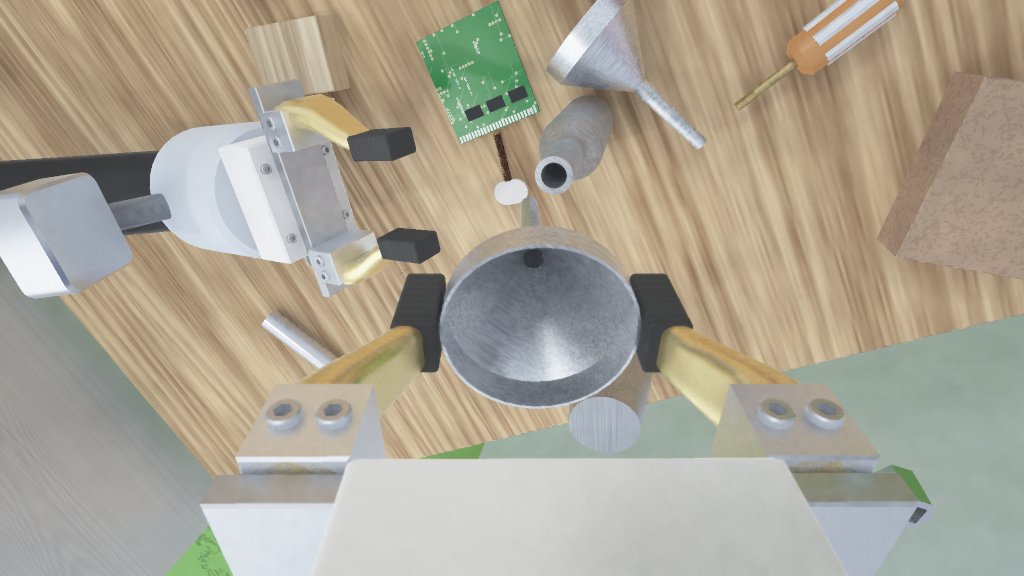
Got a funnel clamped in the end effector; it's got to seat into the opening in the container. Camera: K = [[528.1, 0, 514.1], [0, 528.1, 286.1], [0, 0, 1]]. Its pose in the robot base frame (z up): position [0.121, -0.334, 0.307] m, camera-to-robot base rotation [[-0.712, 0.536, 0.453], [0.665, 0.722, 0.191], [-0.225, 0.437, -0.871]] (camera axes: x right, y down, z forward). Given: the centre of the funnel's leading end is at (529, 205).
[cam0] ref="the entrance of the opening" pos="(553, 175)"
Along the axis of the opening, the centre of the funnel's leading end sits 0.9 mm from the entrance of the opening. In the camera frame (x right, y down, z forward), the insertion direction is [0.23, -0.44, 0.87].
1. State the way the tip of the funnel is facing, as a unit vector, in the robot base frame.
[0.12, -0.22, -0.97]

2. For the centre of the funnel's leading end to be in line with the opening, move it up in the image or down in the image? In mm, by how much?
up, 12 mm

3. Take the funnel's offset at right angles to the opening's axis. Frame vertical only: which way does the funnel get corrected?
Toward the top

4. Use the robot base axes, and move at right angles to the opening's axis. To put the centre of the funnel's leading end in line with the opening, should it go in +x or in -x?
-x

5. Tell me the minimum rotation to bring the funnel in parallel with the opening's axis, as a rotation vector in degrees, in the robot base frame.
[12, 7, 0]

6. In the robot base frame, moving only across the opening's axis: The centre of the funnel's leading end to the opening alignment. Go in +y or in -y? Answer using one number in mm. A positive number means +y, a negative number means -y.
-2

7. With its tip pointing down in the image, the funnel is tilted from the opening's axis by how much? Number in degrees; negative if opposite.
-4.5

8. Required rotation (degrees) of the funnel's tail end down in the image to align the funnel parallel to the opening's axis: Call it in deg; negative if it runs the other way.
-4.5
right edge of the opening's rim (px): (566, 176)
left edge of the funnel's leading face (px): (520, 205)
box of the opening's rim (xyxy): [541, 162, 566, 188]
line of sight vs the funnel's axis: 22.4 deg
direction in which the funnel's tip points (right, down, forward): [-0.01, -0.52, 0.86]
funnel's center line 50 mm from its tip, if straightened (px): (495, 256)
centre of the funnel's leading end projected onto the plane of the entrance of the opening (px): (529, 204)
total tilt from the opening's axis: 14.2 deg
